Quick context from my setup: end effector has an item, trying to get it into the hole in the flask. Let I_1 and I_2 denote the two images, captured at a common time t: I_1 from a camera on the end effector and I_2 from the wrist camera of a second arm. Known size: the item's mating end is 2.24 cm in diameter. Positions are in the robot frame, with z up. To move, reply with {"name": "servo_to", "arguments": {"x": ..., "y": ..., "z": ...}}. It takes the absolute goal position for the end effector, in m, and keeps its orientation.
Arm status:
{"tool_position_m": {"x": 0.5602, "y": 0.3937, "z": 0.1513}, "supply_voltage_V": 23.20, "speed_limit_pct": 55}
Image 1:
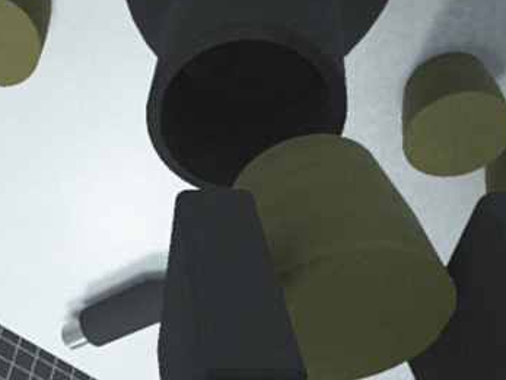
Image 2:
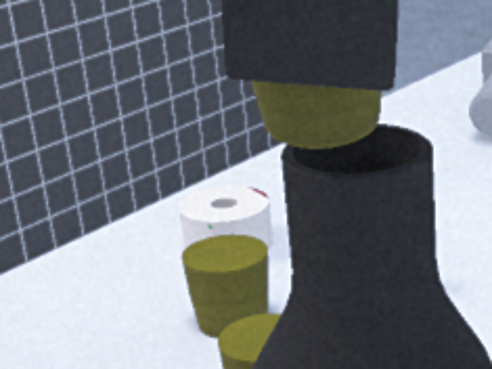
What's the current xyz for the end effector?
{"x": 0.5602, "y": 0.3937, "z": 0.1513}
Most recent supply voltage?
23.20 V
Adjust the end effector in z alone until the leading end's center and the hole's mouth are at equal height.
{"name": "servo_to", "arguments": {"x": 0.5602, "y": 0.3937, "z": 0.1420}}
